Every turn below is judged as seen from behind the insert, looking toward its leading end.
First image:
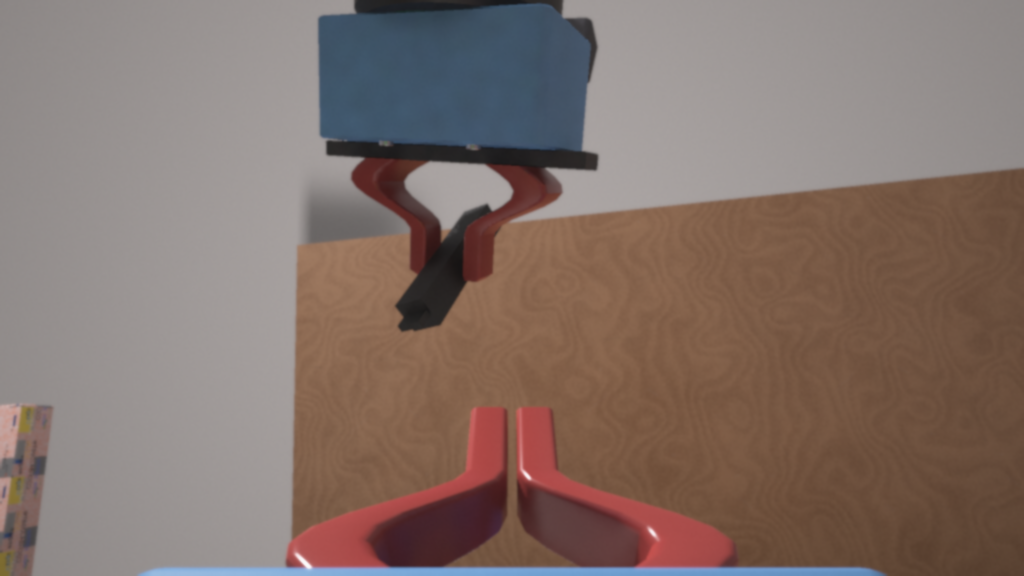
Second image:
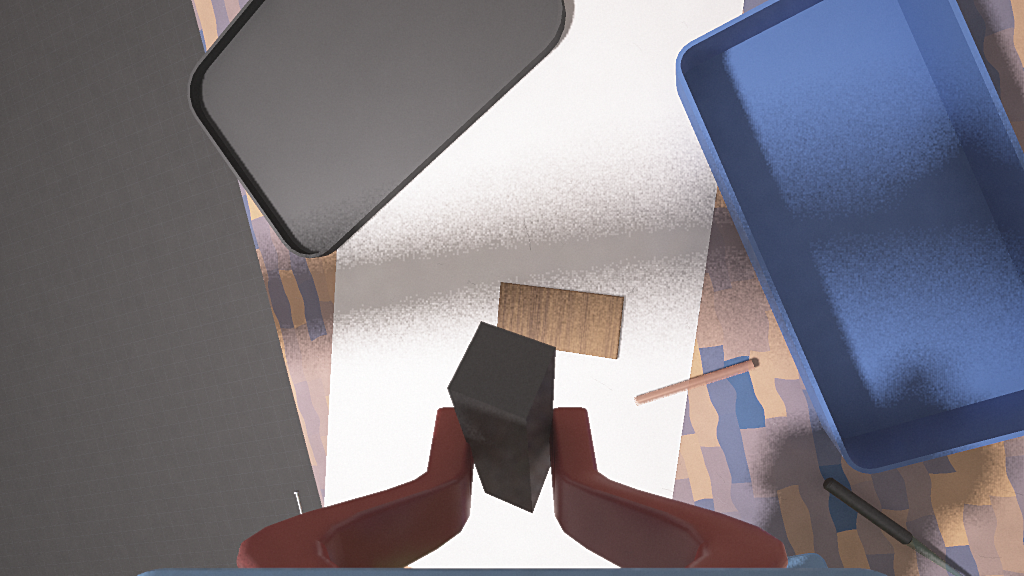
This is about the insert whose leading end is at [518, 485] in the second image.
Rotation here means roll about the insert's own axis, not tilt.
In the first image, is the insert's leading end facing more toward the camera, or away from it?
Toward

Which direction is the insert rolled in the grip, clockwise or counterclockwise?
Clockwise

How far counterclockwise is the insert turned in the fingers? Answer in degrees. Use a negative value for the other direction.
-23
